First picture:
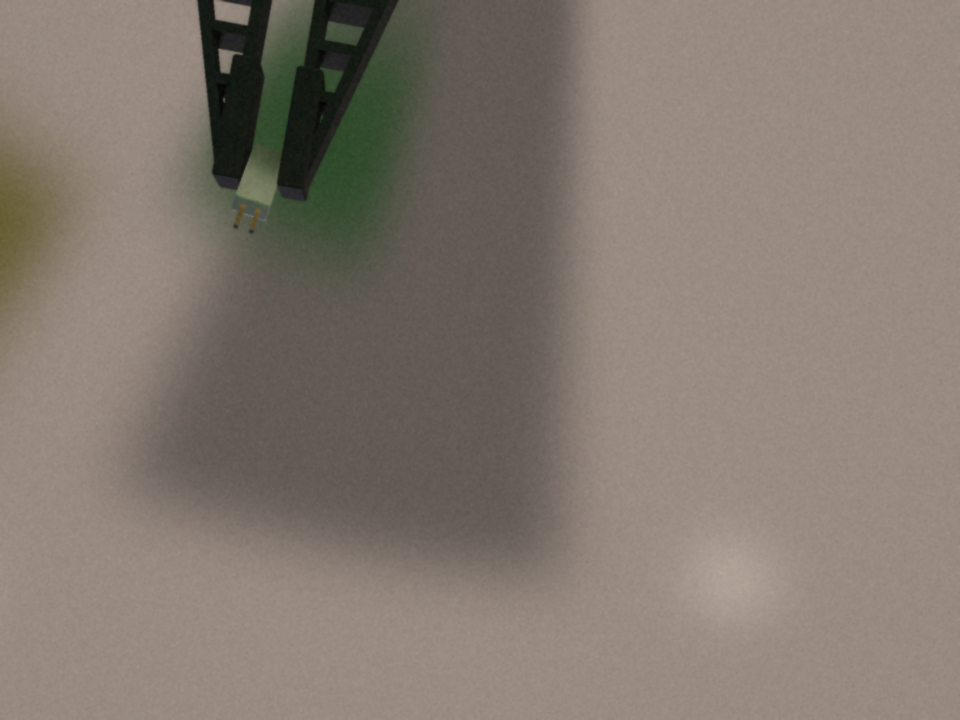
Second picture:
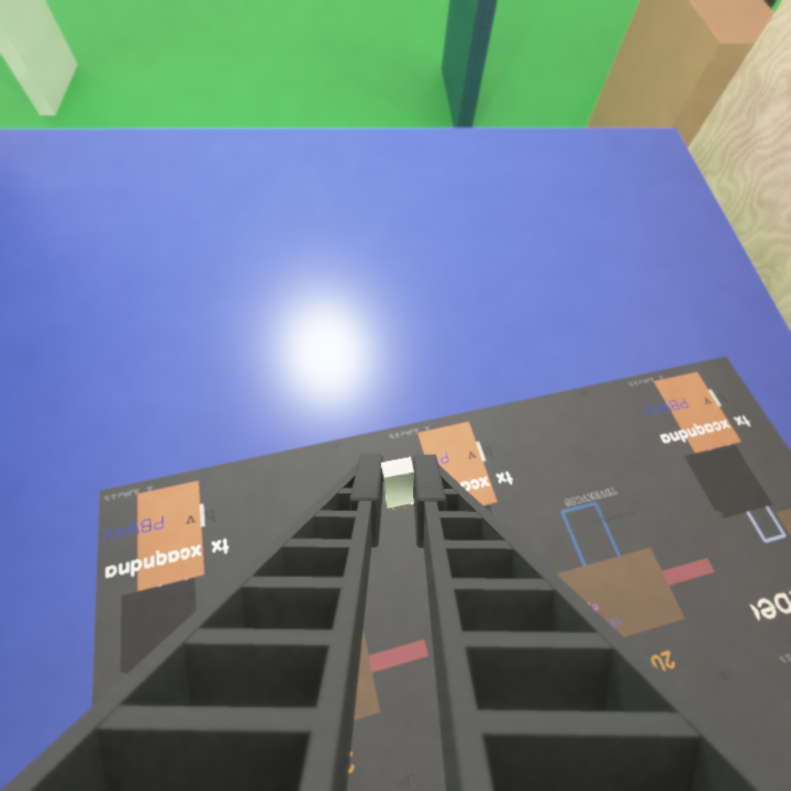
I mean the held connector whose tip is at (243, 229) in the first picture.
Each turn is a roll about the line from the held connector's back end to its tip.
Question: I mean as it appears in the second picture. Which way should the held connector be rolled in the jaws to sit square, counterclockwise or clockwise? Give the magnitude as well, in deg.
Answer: clockwise, 12 degrees
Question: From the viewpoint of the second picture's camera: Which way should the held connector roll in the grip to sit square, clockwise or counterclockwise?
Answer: clockwise
